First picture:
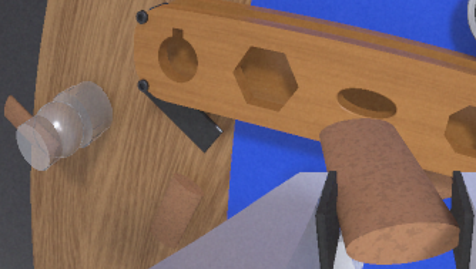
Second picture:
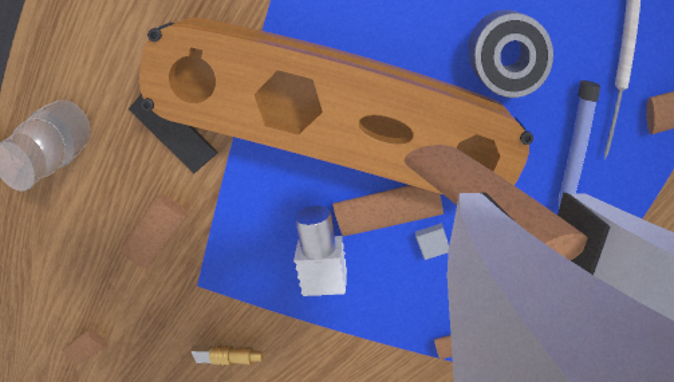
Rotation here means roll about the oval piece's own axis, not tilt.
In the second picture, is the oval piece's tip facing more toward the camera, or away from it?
away

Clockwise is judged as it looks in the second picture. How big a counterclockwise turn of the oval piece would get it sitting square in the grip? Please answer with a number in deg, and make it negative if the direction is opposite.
0
